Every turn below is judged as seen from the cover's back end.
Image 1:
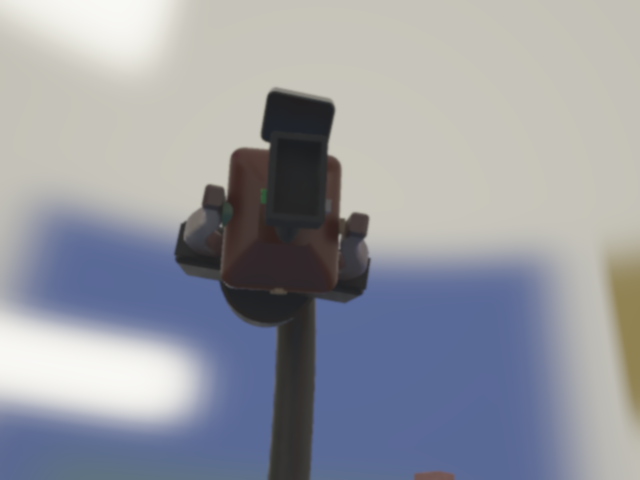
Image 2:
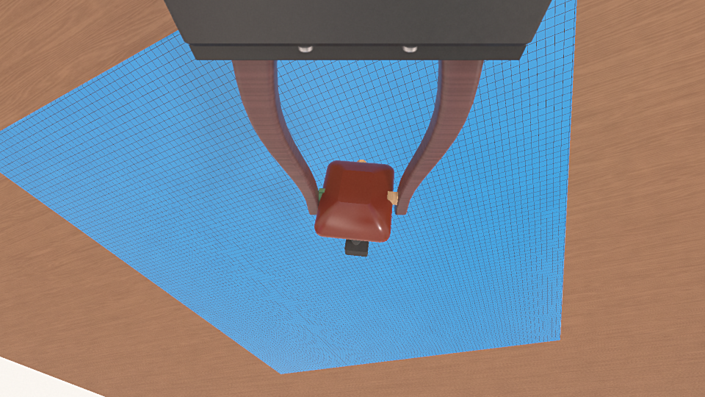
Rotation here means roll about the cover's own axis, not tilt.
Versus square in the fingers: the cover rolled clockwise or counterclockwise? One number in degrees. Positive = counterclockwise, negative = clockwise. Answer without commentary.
-7
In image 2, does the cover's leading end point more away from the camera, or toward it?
Away
